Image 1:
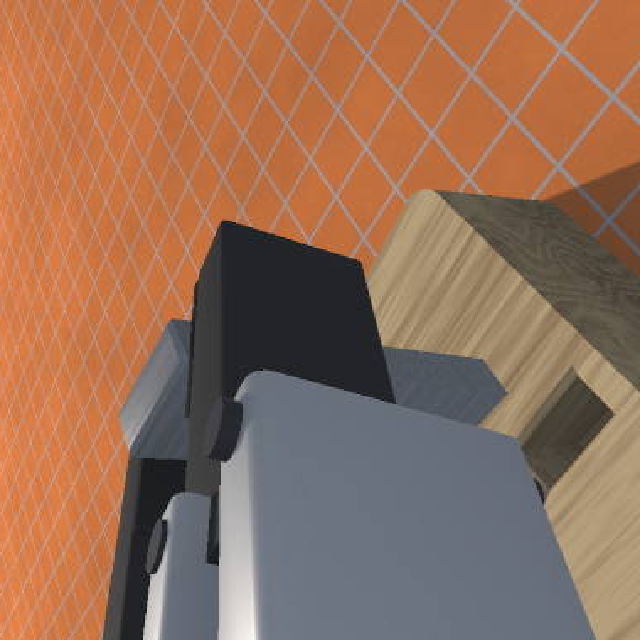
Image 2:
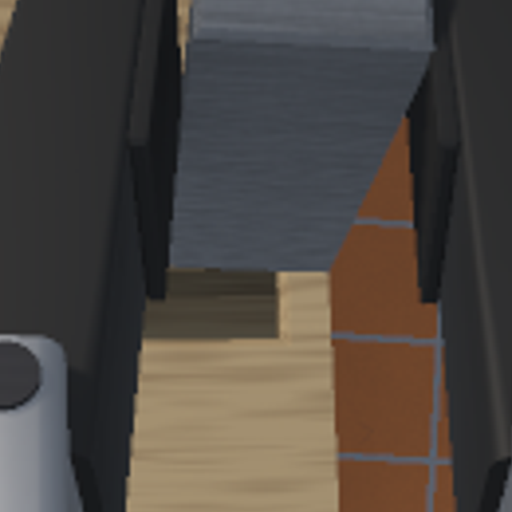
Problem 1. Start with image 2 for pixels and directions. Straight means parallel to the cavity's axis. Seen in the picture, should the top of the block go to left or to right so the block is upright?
left
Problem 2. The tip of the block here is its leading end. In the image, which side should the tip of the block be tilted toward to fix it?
Right
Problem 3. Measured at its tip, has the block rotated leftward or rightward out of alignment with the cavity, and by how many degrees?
Leftward, 5°
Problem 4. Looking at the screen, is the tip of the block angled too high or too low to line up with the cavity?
Too low
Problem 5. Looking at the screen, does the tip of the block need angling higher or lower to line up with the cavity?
Higher
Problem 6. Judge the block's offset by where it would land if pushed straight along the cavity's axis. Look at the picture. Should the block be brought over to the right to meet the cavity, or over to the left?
left
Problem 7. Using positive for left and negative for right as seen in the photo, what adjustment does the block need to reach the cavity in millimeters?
+6 mm
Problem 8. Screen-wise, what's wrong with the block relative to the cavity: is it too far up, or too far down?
It's too far up on the screen.
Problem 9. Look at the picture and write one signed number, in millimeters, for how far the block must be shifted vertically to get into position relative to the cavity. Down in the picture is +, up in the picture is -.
+2 mm
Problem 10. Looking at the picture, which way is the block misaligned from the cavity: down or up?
Up
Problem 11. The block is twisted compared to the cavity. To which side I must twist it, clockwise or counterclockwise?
Counterclockwise
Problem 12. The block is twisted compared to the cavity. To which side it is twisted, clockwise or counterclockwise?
Clockwise
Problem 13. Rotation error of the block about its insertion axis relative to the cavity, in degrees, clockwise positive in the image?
+3
